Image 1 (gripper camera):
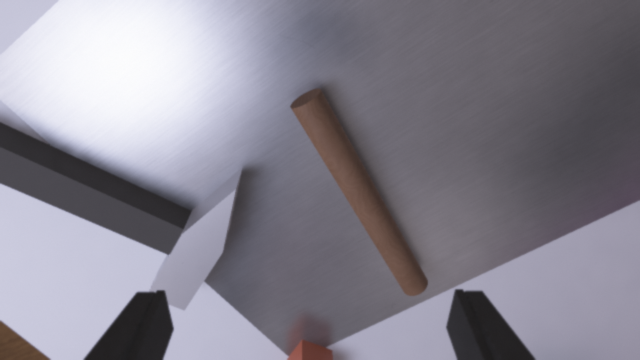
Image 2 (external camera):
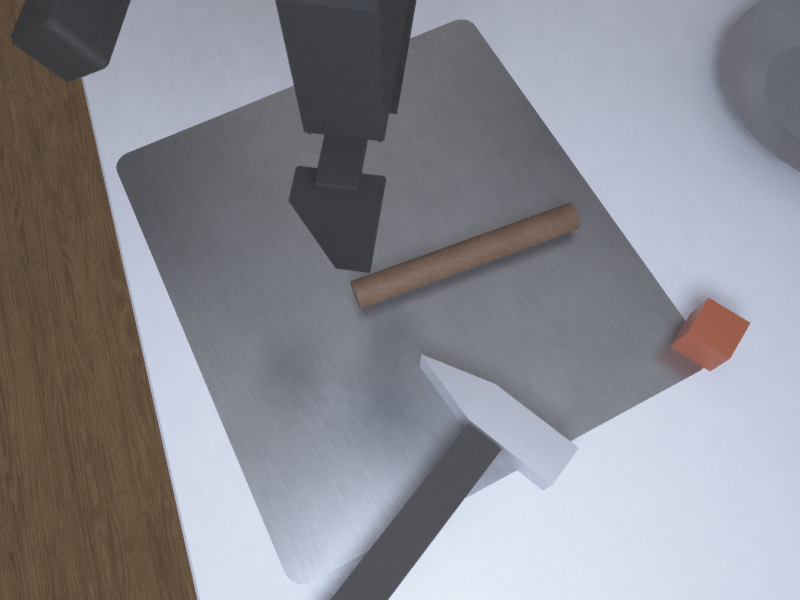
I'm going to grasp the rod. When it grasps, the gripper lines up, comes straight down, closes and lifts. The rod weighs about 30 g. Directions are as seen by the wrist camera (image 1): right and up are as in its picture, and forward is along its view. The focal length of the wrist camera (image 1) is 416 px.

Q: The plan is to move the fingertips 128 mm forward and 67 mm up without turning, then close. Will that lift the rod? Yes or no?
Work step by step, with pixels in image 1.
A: Open fingertips: [247, 128] and [382, 129]
Their height above the table: 6 mm
Way in: clear.
The fingers overlap it by 13 mm from their tips.
Width at the pads: 31 mm
Once gripped, the pads press on it head-on.
Weight: about 30 g
Center of mass: [367, 204], 59 mm horizontally from the middle of where it's gripped
The pads can hold that.
Answer: Yes
